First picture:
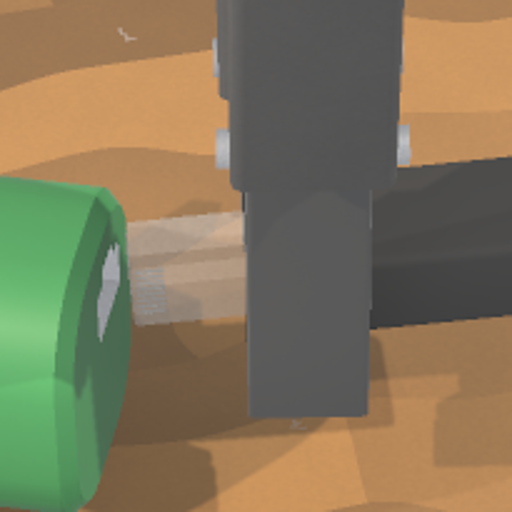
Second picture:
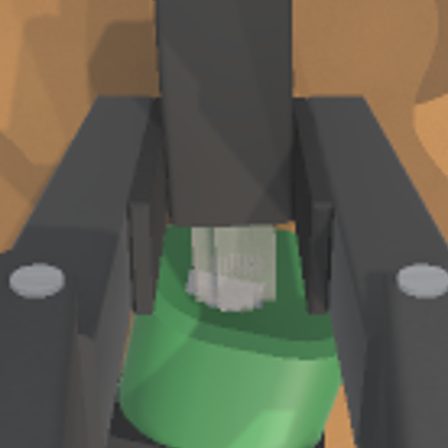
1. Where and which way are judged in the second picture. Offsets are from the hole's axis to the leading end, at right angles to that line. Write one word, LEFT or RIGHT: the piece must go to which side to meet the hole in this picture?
LEFT

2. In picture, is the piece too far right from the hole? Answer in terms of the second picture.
Yes

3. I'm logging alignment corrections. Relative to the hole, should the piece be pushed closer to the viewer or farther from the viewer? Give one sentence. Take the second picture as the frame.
It should be pushed farther from the viewer.

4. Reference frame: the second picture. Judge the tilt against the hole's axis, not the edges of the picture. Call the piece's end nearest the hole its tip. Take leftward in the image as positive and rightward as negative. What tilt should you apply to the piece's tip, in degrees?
14°

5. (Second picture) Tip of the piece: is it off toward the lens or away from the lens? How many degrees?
Away from the lens, 5°

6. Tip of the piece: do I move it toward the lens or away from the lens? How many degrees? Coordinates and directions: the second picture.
Toward the lens, 5°
